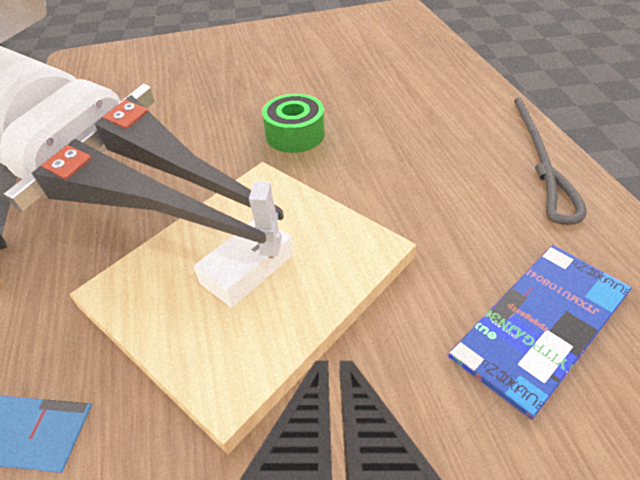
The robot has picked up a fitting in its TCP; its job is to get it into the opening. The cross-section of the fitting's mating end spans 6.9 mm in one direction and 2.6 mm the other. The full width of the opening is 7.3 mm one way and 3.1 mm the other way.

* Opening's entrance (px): [257, 246]
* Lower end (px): [272, 253]
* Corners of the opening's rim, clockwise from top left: [250, 249], [260, 241], [264, 244], [254, 252]
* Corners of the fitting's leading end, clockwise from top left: [271, 247], [276, 248], [273, 258], [268, 258]
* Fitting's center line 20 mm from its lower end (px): [267, 227]
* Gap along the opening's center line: 3 mm
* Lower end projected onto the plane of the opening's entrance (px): [273, 257]
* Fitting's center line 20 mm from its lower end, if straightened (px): [268, 225]

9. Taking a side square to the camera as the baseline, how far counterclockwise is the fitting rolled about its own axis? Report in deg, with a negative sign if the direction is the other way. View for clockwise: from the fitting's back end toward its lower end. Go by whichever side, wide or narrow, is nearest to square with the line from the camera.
-19

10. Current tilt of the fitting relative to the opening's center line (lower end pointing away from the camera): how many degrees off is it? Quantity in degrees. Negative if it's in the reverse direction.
5

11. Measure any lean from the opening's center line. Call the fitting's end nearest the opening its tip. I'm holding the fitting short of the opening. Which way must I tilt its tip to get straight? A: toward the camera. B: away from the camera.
A

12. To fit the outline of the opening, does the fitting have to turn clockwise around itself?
Yes

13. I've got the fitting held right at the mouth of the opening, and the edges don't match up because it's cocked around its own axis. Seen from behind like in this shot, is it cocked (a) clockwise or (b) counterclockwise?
b

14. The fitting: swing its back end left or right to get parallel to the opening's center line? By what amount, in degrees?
1 degree right

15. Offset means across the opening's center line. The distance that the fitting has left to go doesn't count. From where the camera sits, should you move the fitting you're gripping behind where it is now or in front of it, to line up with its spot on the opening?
Behind

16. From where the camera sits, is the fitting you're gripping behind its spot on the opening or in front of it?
In front

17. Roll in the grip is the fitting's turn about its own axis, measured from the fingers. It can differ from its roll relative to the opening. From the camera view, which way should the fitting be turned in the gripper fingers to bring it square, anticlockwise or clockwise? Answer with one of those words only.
clockwise
